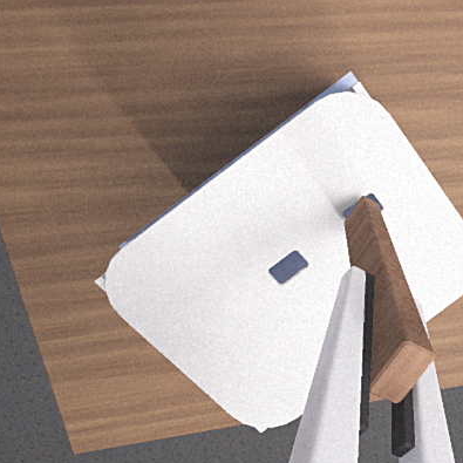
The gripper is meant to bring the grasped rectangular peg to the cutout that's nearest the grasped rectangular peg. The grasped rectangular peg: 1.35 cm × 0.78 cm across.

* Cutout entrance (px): x=363, y=211
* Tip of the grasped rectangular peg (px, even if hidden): x=361, y=214
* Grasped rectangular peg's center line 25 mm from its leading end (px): x=368, y=241
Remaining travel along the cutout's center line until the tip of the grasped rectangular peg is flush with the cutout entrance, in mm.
Hard to tell from nearly end-on: probably 0 to 9 mm. A side view would settle it.
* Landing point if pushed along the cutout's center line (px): x=360, y=212
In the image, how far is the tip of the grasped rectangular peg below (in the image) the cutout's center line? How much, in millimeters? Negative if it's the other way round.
0
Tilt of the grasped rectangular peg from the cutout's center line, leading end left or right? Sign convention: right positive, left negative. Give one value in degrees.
+1
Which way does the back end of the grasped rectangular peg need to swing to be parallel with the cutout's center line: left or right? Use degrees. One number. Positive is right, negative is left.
+1
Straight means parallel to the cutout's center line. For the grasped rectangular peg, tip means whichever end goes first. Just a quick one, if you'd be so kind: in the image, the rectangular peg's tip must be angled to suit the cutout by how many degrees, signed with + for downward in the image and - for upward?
+7°
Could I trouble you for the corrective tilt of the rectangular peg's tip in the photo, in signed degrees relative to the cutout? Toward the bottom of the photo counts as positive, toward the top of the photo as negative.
+7°
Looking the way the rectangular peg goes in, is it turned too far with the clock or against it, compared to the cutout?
Against it
